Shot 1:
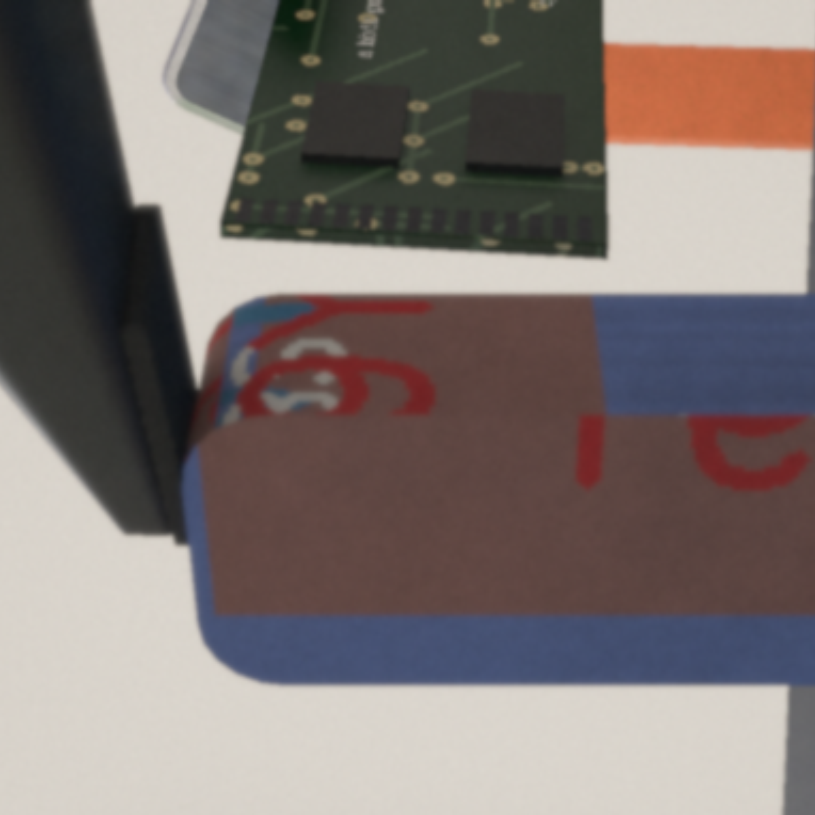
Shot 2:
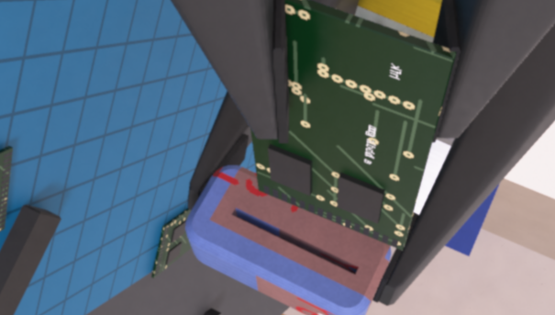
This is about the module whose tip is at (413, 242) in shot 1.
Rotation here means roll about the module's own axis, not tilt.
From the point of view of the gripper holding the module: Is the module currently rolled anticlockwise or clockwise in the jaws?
Clockwise

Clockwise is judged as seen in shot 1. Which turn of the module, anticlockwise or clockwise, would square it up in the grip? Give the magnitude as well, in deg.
24.8° clockwise

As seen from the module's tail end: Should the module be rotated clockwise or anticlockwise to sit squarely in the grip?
Anticlockwise

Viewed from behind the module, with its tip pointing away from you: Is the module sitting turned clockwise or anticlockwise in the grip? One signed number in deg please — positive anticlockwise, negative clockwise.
-24.8
